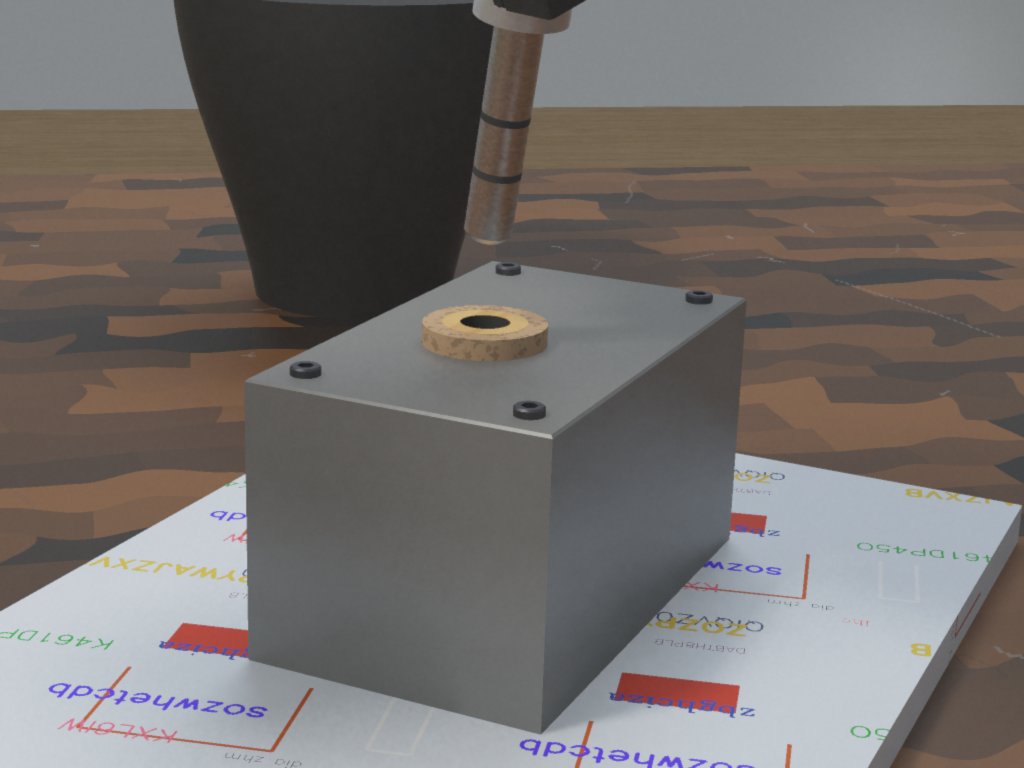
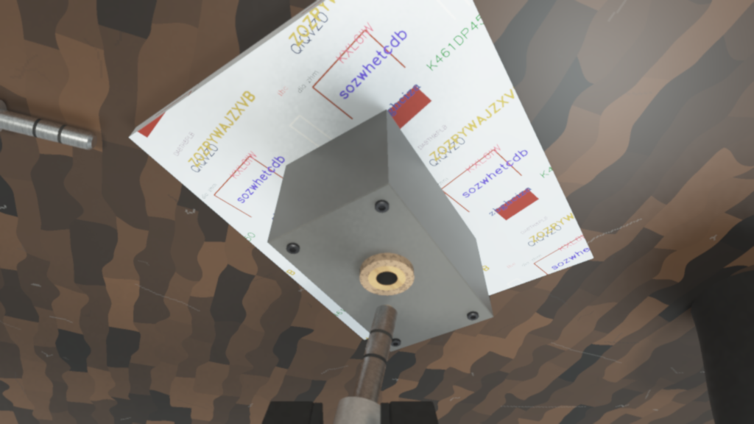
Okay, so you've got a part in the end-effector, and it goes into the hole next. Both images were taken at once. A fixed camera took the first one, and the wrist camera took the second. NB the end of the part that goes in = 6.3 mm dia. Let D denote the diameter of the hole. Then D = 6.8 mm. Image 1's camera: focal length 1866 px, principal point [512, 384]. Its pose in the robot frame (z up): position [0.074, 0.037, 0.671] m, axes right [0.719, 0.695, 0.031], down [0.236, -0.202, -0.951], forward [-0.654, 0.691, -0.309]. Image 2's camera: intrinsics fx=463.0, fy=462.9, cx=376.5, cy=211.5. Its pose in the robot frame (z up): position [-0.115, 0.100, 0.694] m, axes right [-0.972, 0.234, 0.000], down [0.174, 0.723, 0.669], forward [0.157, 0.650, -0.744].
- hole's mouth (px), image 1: [485, 322]
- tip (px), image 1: [487, 237]
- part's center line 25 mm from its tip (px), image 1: [515, 55]
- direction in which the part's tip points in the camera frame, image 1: [-0.15, 0.87, 0.47]
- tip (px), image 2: [387, 309]
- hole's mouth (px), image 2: [386, 278]
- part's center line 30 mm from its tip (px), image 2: [362, 409]
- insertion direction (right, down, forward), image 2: [0.00, -0.67, 0.74]
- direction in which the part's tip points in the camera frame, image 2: [0.22, -0.65, 0.73]
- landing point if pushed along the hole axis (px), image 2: [386, 278]
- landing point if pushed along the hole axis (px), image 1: [484, 322]
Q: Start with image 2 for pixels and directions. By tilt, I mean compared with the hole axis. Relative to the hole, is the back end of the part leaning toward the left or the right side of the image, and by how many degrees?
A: Toward the left side, 12.5 degrees
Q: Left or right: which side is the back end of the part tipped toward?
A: Left
